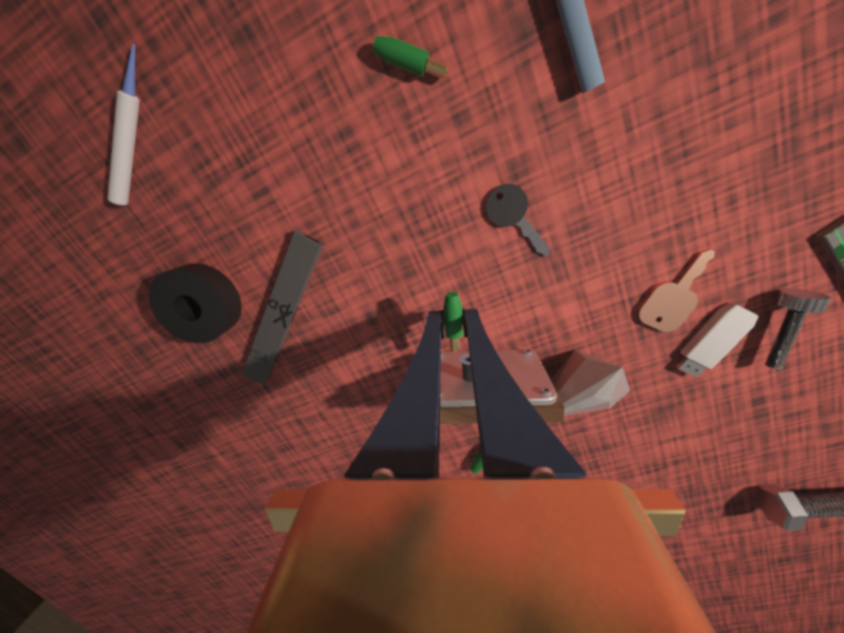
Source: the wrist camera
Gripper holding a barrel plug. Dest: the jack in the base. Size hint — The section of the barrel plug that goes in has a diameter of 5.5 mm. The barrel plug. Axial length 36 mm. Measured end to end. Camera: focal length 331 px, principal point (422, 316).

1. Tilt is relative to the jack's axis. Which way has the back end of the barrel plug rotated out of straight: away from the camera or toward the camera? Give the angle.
Toward the camera, 9°
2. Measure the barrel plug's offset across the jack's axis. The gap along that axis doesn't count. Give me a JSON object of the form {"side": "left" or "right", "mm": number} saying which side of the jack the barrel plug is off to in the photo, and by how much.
{"side": "left", "mm": 8.3}
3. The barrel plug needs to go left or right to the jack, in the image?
Right
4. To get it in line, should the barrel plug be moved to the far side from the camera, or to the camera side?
To the camera side, 5.7 mm.
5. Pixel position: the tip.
(454, 349)
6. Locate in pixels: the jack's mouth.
(470, 359)
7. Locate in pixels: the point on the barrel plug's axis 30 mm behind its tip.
(452, 304)
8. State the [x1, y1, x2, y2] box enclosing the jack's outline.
[464, 356, 475, 361]
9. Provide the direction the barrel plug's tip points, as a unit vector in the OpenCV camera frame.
[0.10, 0.85, 0.53]
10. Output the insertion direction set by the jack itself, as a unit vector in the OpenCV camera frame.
[0.08, 0.92, 0.38]
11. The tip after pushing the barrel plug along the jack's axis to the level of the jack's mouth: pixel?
(455, 354)
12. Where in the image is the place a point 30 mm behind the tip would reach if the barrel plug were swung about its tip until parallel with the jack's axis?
(452, 300)
